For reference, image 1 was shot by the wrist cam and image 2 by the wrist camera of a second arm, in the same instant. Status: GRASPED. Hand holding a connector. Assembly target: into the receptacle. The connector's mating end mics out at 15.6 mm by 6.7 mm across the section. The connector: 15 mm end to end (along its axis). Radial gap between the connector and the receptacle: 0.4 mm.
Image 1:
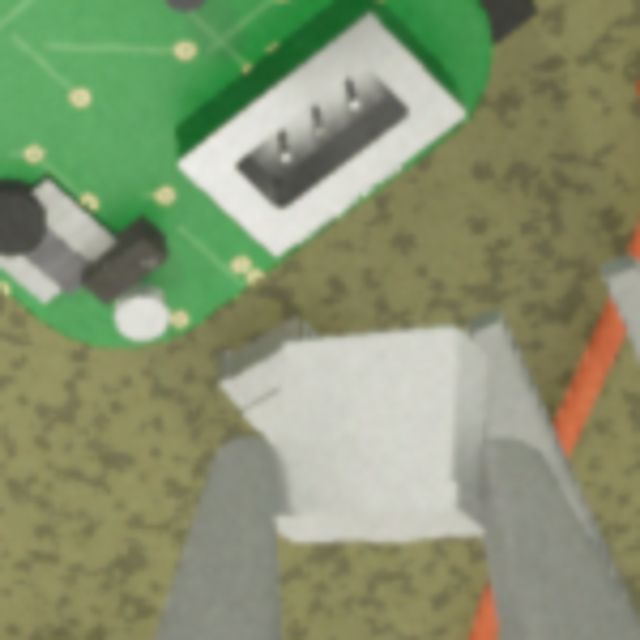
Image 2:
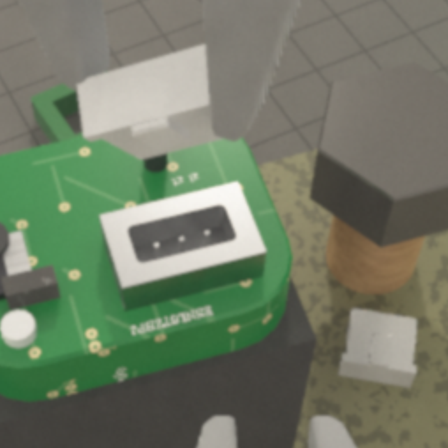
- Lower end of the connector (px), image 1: [384, 347]

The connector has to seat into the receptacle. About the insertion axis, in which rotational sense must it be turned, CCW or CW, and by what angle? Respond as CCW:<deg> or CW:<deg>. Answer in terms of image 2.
CCW:13

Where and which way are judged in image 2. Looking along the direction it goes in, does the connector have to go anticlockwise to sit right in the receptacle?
Yes
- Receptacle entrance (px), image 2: [181, 233]
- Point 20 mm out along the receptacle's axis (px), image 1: [344, 260]
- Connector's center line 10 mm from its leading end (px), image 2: [160, 103]
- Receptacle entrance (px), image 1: [321, 139]
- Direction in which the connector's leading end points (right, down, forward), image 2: [0.37, 0.07, 0.93]
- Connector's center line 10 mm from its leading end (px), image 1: [375, 464]

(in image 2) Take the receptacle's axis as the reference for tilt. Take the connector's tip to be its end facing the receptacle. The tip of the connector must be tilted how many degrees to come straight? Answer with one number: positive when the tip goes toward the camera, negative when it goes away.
+27°

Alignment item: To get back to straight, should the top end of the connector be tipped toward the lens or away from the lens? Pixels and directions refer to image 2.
The top end should be tipped 27° away from the lens.
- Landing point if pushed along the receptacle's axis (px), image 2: [189, 249]
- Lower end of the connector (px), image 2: [188, 123]
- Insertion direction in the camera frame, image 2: [0.02, 0.52, 0.85]
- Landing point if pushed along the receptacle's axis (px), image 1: [345, 160]

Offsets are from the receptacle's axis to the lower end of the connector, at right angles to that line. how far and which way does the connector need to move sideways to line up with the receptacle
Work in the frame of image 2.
1.1 mm left

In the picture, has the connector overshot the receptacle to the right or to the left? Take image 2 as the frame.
It has overshot to the right.

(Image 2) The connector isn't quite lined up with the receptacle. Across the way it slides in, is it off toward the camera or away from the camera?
toward

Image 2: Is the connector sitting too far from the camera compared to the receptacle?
No

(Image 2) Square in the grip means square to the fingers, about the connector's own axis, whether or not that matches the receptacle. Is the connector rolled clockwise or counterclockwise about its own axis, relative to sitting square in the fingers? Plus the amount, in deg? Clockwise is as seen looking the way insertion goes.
30° counterclockwise
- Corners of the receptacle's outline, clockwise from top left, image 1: [229, 165], [364, 61], [414, 113], [280, 214]
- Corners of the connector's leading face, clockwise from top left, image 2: [132, 113], [240, 84], [248, 133], [138, 160]

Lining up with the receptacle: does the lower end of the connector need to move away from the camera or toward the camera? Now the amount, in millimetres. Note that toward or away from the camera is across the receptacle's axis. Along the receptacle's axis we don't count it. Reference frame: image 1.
2.8 mm toward

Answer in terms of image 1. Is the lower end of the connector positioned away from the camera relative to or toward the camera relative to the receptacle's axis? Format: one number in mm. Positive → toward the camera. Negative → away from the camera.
-2.8
